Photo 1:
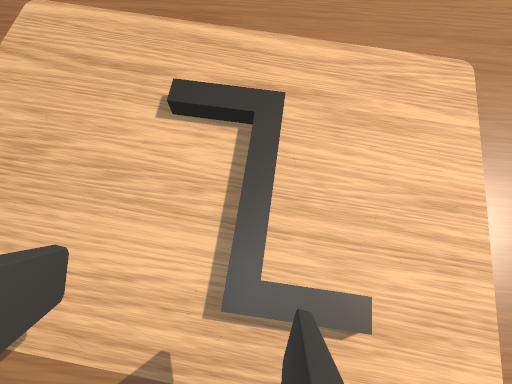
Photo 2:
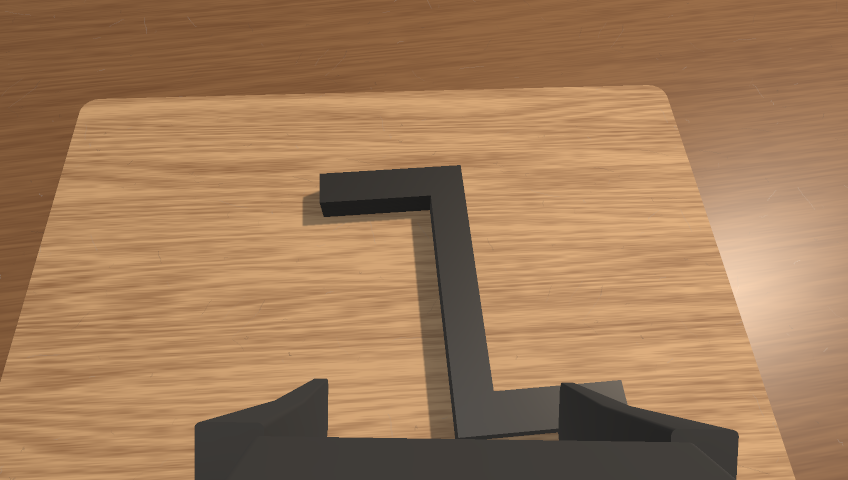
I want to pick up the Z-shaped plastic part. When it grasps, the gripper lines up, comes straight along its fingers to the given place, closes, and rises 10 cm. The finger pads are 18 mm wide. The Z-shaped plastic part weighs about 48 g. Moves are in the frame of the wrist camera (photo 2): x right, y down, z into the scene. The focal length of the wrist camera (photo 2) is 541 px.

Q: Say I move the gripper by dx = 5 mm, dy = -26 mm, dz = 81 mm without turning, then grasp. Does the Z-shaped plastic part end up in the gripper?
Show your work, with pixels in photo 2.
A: Open fingertips: (371, 292) and (525, 295)
Their height above the table: 9 mm
Way in: clear.
The fingers overlap it by 11 mm from their tips.
Width at the pads: 17 mm
Once gripped, the pads press on it head-on.
Weight: about 48 g
Center of mass: (458, 290)
The pads can hold that.
Answer: Yes

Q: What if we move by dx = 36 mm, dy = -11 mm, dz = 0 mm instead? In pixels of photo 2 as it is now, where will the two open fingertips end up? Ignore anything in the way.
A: (448, 370) and (678, 374)

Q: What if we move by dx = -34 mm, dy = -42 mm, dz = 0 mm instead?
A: (213, 265) and (445, 270)

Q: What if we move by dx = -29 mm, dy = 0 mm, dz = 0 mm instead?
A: (231, 407) and (462, 410)

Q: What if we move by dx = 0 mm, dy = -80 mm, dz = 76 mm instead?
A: (358, 170) and (515, 174)
